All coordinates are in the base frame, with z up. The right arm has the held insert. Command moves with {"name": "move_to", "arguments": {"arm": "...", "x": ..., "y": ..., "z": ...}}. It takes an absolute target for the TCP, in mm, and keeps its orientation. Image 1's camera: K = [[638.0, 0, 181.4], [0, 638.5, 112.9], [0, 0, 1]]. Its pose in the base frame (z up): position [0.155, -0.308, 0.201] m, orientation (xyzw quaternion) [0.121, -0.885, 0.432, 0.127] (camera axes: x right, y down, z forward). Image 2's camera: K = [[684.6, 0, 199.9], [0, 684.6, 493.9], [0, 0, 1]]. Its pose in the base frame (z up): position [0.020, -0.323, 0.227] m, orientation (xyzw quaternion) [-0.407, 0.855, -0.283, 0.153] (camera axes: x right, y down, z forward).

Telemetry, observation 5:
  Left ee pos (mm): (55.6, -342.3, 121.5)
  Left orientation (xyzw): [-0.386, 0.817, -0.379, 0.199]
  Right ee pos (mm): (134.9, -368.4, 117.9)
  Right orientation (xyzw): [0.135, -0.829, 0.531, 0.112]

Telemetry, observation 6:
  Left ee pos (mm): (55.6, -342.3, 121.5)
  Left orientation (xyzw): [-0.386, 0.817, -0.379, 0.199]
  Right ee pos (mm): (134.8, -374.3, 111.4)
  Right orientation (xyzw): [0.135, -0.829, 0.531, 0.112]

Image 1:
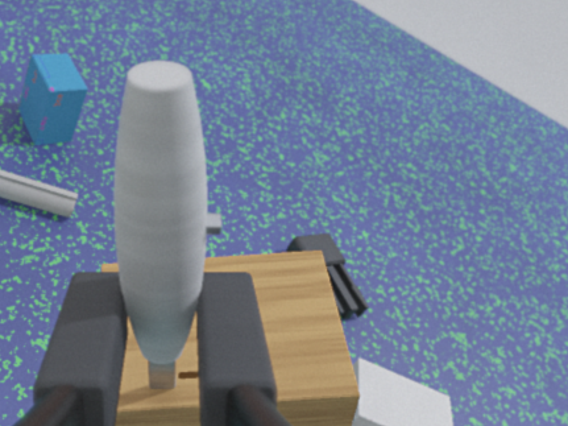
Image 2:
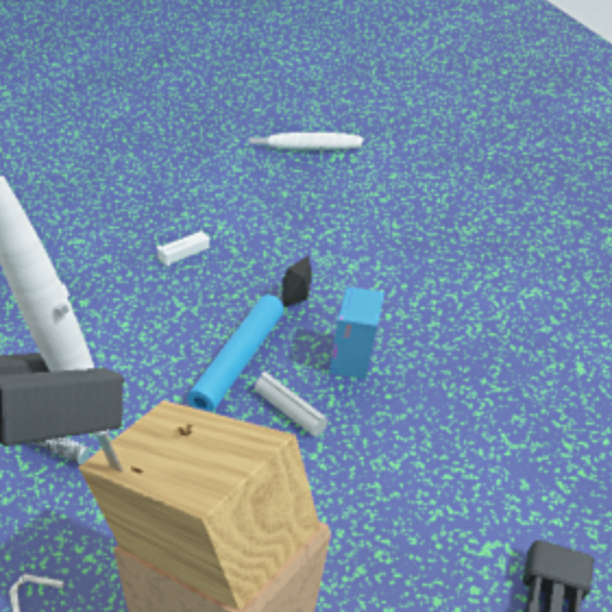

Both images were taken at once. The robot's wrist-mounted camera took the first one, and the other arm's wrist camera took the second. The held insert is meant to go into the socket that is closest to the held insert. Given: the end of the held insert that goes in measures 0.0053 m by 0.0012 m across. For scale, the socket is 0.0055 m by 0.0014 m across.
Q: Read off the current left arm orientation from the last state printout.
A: [-0.386, 0.817, -0.379, 0.199]

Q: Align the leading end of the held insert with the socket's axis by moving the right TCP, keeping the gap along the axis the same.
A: {"name": "move_to", "arguments": {"arm": "right", "x": 129.8, "y": -377.1, "z": 113.5}}

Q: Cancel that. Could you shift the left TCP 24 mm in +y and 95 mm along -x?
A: {"name": "move_to", "arguments": {"arm": "left", "x": -39.4, "y": -318.3, "z": 121.5}}
